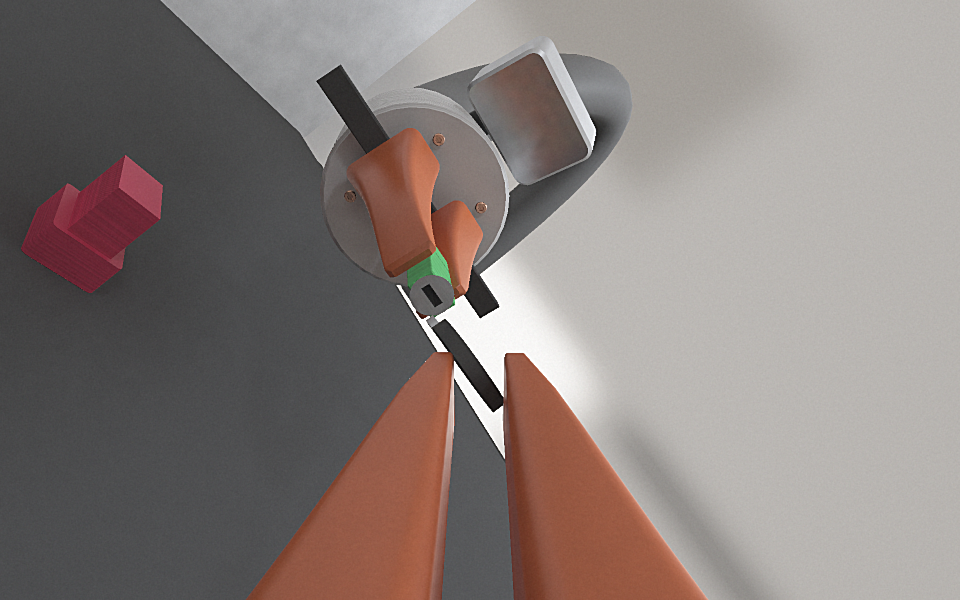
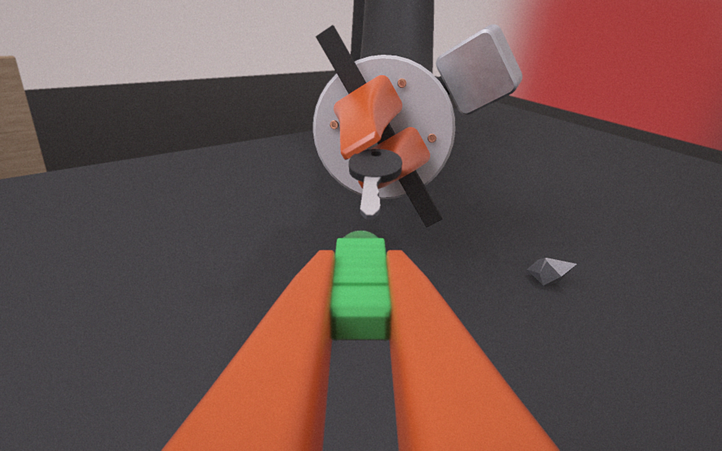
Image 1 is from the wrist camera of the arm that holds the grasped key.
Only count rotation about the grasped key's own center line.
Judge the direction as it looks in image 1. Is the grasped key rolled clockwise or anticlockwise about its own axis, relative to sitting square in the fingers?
anticlockwise
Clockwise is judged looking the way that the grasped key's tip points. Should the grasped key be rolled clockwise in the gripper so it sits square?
yes
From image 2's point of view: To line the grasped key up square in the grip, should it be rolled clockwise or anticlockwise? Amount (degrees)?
33° anticlockwise
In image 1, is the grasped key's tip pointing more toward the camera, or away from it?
away
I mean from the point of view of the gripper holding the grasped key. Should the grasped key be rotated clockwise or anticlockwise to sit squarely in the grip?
clockwise
